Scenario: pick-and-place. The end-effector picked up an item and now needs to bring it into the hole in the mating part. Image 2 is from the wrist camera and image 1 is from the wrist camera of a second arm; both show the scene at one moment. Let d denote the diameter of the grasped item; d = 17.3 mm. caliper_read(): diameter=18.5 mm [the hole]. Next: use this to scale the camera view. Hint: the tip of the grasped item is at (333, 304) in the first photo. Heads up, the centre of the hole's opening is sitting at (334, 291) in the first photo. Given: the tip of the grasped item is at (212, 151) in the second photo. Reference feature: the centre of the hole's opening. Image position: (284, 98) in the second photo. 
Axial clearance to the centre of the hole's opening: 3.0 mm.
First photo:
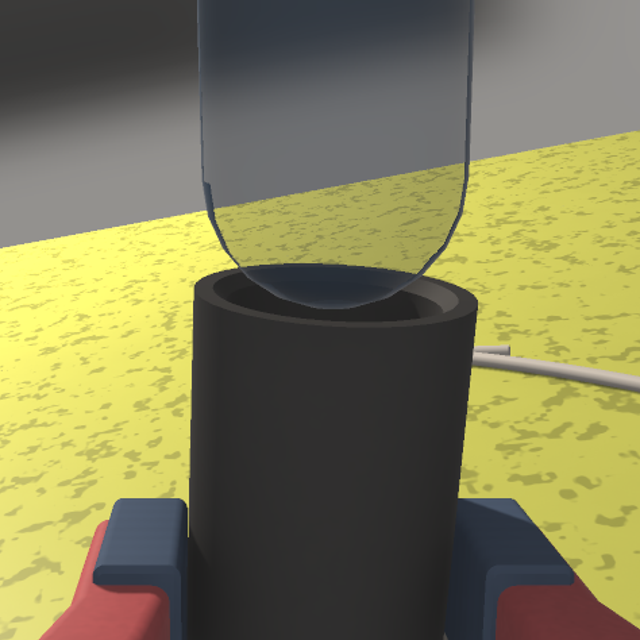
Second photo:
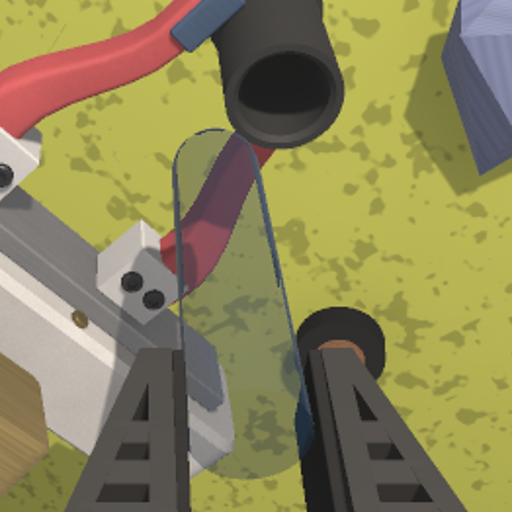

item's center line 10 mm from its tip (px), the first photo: (333, 153)
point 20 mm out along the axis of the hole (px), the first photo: (349, 45)
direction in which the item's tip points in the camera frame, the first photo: [0.02, 0.97, 0.23]
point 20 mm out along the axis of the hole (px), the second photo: (297, 153)
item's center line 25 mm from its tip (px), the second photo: (221, 217)
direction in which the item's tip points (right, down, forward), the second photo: [0.00, -0.59, 0.81]
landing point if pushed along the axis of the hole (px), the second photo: (211, 143)
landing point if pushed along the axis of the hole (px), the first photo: (330, 347)
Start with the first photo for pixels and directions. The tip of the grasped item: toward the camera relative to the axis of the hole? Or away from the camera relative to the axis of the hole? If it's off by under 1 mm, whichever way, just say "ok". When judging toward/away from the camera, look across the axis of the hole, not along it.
toward
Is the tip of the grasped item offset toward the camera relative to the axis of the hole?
yes
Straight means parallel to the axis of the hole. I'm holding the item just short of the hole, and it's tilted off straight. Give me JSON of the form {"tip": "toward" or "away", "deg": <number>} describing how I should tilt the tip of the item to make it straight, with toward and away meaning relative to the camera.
{"tip": "away", "deg": 2}
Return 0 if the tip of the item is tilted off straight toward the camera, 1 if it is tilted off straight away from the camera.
0
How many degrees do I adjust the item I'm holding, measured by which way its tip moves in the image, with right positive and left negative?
-3°
